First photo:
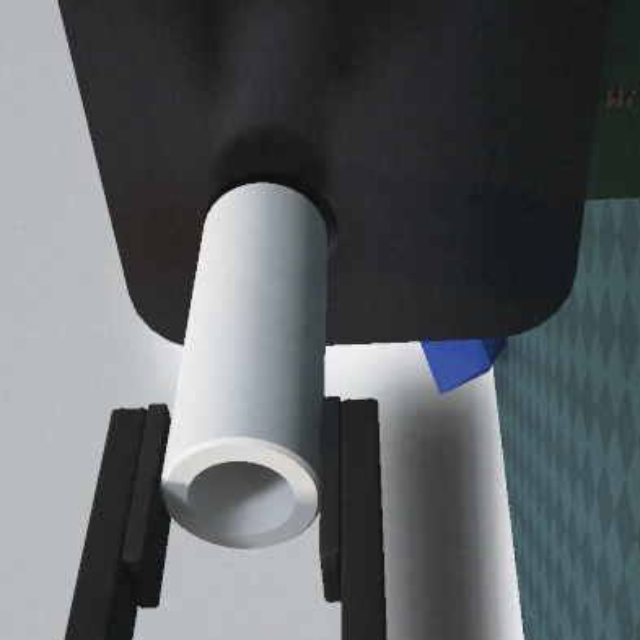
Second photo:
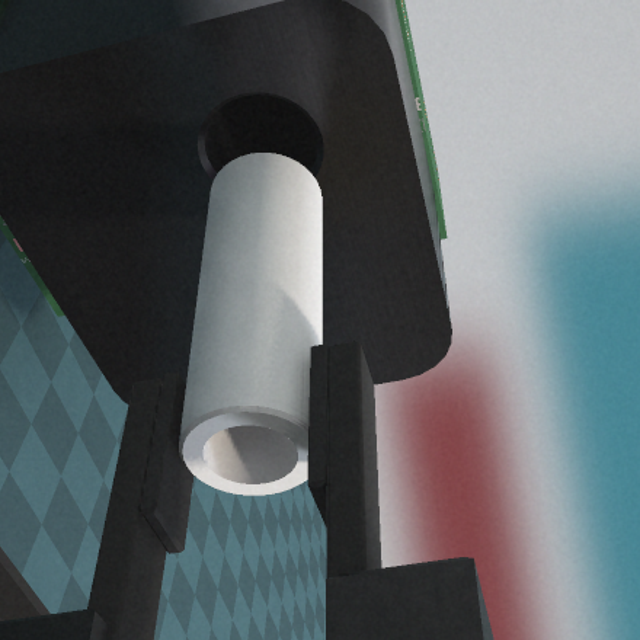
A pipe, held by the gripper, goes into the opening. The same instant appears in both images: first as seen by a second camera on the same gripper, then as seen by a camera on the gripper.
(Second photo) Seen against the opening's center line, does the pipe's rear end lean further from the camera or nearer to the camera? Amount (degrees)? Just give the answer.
0 deg
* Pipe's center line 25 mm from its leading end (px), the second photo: (259, 308)
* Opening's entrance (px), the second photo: (261, 149)
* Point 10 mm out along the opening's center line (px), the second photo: (258, 187)
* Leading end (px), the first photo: (265, 238)
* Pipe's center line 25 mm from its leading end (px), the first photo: (255, 347)
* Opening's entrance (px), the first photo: (270, 231)
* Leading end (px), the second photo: (266, 200)
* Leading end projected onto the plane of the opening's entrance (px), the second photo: (268, 170)
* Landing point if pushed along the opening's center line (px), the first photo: (268, 208)
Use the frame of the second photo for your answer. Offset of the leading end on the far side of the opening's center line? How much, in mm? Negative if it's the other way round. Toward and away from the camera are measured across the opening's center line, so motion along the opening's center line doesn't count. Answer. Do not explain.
3.8
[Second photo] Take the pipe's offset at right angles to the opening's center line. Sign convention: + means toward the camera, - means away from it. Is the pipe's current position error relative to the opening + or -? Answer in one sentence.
The error is -.
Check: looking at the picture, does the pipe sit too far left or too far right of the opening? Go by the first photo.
Too far left
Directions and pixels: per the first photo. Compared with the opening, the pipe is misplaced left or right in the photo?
Left
